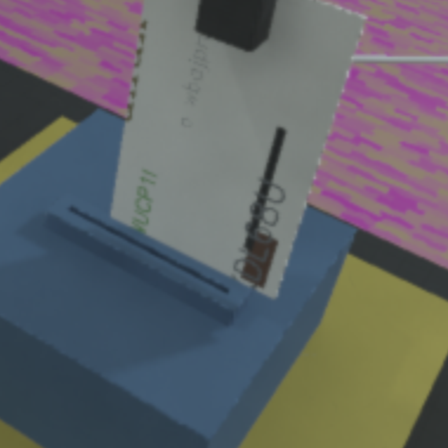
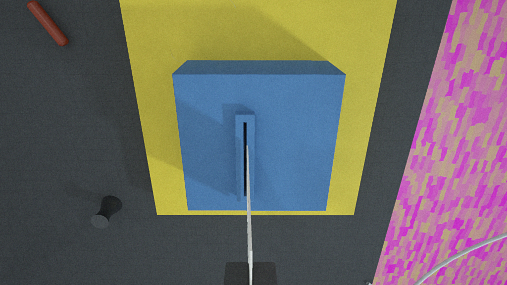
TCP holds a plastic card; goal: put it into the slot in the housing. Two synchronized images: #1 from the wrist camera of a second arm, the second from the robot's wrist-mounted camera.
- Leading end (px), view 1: [189, 255]
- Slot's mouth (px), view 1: [145, 247]
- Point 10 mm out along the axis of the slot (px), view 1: [150, 222]
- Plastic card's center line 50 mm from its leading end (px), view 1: [224, 109]
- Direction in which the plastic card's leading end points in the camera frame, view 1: [-0.11, 0.79, 0.61]
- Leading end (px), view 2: [247, 182]
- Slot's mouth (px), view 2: [245, 161]
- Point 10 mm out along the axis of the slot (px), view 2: [244, 169]
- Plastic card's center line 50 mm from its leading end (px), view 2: [249, 236]
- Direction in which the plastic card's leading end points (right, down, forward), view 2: [-0.02, -0.43, 0.90]
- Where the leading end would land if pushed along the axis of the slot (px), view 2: [247, 178]
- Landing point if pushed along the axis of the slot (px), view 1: [187, 265]
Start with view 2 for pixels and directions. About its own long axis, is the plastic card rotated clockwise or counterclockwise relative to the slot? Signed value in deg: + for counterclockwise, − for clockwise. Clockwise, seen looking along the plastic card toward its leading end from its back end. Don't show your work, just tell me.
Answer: 0
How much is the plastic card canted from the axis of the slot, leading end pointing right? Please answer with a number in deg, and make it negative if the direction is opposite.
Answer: -1
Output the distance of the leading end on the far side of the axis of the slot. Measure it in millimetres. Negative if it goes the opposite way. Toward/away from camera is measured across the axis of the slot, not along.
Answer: 13.2
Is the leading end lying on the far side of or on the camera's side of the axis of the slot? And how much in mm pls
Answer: Far side, 13.2 mm
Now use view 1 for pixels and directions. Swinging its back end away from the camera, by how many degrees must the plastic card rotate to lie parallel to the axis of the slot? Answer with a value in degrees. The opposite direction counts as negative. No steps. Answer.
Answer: -2
